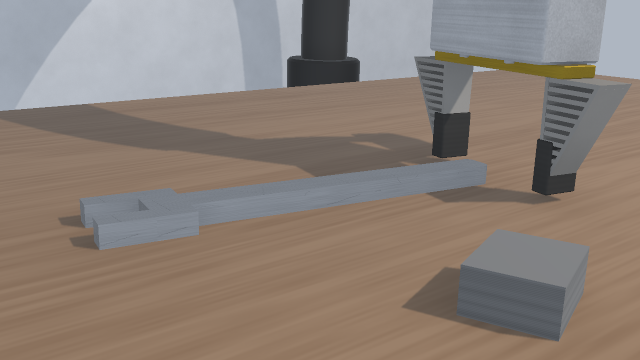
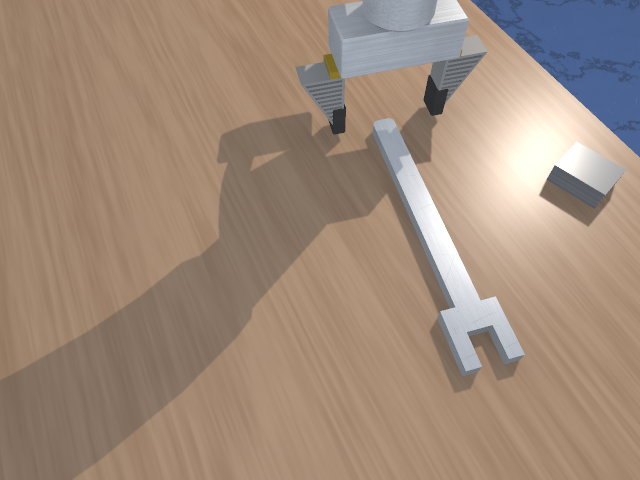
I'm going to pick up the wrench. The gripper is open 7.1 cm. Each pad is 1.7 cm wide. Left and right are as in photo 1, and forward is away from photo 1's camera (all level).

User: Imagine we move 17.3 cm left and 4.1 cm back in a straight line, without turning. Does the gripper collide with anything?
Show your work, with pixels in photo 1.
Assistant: Path of the gripper's tip: [496, 171] to [157, 184]
Height above the table: 0.5 cm to 0.5 cm
After 12.0 cm, a finger hits the wrench at [292, 191].
Answer: Yes
